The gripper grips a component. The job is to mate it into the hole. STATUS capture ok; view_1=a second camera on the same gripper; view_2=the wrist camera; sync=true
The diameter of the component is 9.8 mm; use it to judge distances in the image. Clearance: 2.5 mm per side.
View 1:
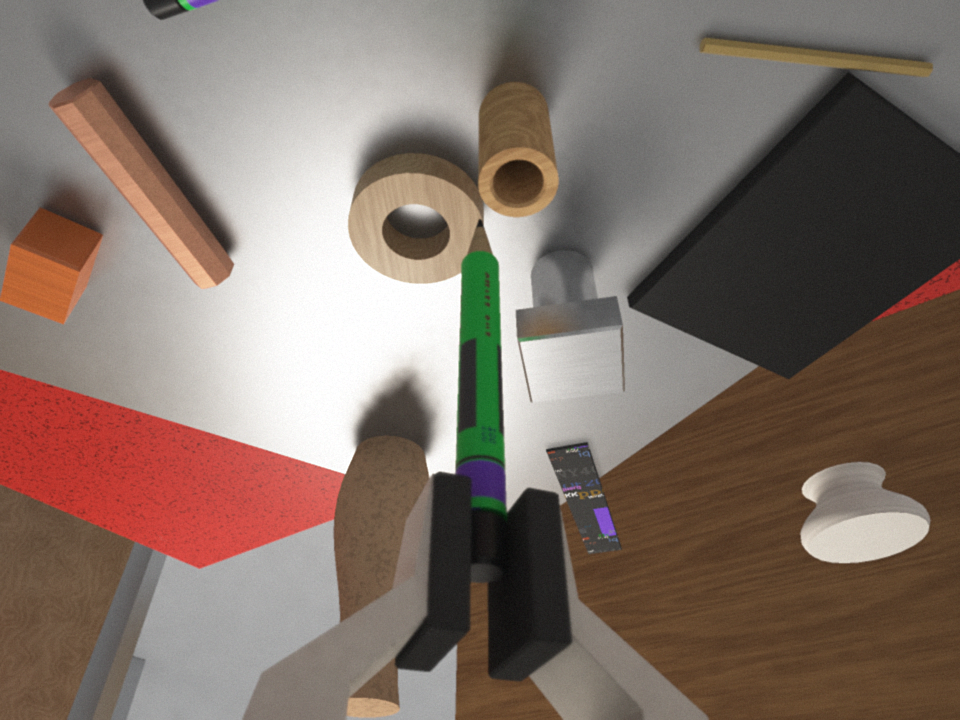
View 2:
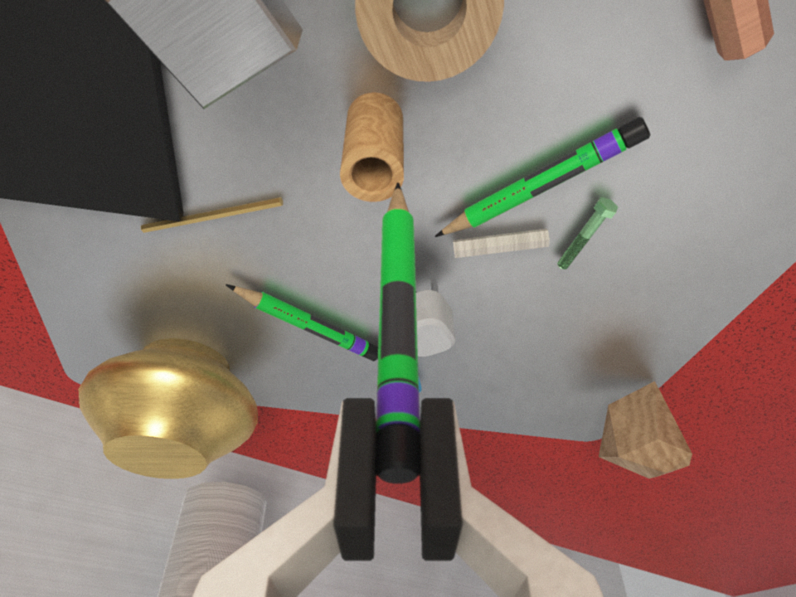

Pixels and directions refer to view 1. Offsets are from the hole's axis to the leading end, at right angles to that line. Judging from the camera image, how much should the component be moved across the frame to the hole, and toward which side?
11.1 mm toward the right

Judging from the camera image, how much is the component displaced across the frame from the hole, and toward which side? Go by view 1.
11.1 mm toward the left

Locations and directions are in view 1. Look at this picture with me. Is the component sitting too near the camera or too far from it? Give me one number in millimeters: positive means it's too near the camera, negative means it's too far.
-2.5 mm

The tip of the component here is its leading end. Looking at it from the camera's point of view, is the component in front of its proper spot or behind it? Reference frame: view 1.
behind
